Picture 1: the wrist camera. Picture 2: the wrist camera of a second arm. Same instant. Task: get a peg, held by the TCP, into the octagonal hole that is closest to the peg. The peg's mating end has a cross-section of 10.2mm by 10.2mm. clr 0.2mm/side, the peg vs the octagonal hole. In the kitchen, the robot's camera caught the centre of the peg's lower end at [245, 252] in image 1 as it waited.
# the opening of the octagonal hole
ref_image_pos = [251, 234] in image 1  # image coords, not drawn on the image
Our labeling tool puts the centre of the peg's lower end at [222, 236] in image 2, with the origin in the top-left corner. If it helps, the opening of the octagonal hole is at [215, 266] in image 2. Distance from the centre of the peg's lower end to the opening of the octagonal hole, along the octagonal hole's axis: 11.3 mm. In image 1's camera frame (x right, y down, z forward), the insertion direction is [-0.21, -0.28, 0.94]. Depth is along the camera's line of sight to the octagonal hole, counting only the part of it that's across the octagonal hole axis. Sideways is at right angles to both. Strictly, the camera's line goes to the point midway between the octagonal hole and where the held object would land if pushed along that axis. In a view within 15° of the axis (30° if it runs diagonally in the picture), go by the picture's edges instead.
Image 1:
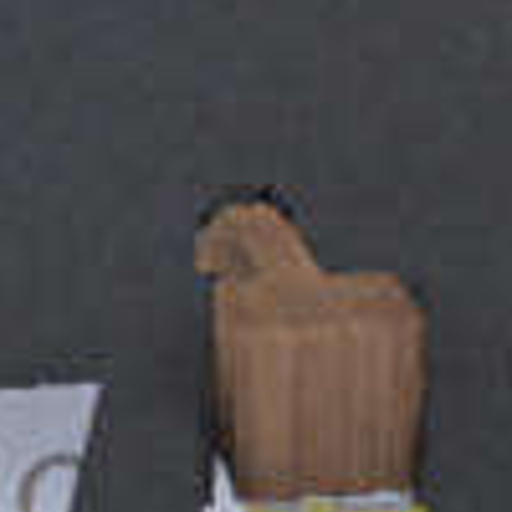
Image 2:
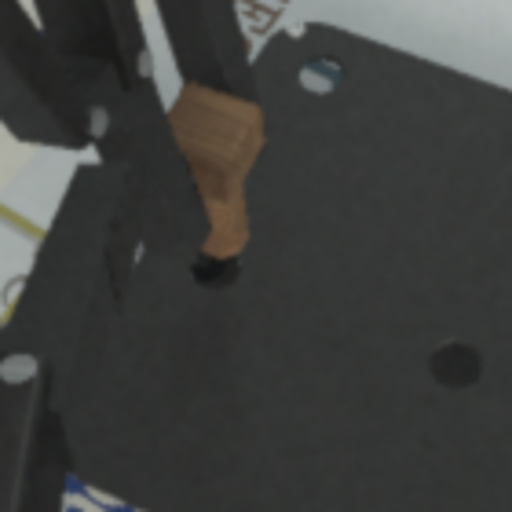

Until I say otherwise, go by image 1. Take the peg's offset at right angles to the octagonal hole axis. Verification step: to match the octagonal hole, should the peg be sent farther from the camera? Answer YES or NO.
YES
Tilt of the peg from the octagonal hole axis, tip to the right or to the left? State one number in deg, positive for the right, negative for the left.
0.9
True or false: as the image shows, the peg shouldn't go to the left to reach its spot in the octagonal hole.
True
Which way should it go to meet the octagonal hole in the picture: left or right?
Right
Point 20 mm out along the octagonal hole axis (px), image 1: [286, 292]
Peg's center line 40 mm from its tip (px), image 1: [322, 399]
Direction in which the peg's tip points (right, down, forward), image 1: [-0.19, -0.28, 0.94]
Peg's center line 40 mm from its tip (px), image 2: [206, 134]
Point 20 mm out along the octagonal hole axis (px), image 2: [207, 224]
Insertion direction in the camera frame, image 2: [-0.04, 0.54, 0.84]
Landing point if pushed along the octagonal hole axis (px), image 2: [226, 259]
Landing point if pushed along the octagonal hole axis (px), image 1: [227, 222]
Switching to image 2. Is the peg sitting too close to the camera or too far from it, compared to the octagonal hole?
Too far
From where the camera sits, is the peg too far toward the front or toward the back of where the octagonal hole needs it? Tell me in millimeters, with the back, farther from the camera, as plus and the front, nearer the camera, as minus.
+1.2 mm
